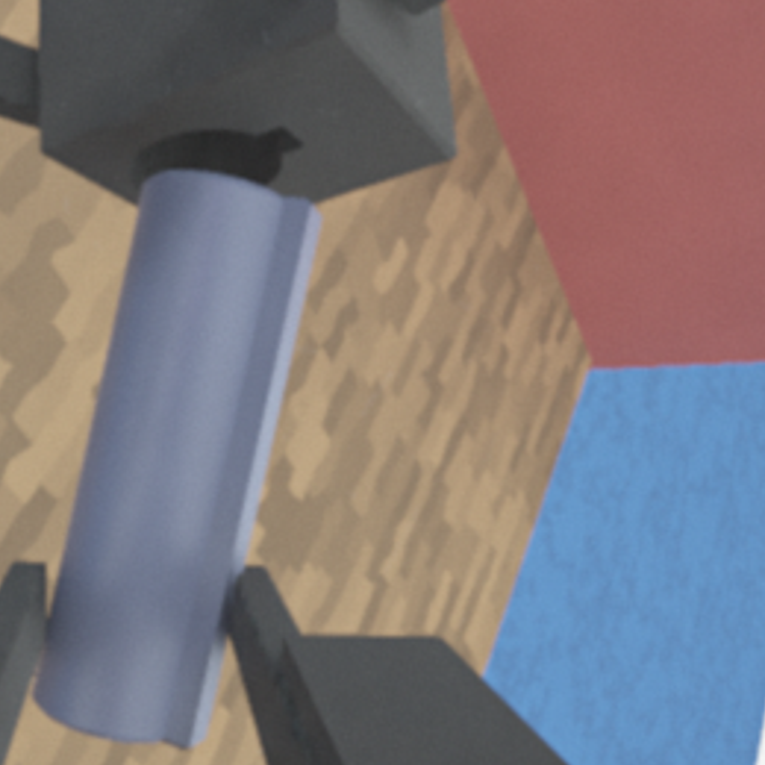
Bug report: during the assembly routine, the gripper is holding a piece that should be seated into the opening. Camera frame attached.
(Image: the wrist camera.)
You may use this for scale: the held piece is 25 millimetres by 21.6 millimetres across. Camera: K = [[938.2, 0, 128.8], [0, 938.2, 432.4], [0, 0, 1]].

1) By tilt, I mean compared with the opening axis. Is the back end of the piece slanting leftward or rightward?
It slants leftward.

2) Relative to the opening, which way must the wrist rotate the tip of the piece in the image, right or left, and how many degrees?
Left, 15.7 degrees

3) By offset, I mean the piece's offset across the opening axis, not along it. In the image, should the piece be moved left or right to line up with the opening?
Left

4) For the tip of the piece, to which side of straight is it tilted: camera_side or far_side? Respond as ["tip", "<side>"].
["tip", "camera_side"]

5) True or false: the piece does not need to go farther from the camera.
False

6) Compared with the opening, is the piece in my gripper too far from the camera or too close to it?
It's too close to the camera.
